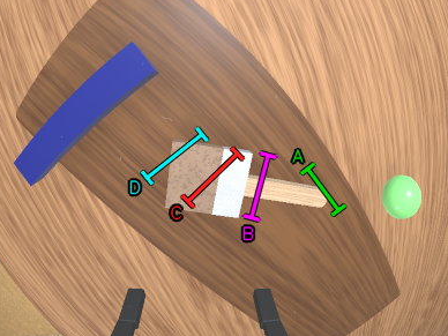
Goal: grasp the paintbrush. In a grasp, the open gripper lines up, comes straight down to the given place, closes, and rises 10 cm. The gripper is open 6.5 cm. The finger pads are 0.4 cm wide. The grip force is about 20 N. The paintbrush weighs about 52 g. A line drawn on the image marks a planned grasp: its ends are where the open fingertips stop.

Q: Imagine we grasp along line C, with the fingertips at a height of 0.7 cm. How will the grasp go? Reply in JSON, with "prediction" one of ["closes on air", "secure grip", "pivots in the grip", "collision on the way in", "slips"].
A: {"prediction": "collision on the way in"}
